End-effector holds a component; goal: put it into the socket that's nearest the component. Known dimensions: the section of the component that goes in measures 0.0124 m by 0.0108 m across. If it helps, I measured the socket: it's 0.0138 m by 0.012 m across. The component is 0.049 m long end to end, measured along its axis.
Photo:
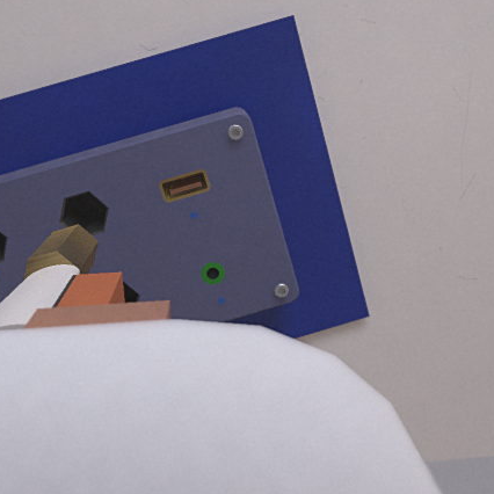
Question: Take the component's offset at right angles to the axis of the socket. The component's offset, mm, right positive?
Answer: 4.1 mm
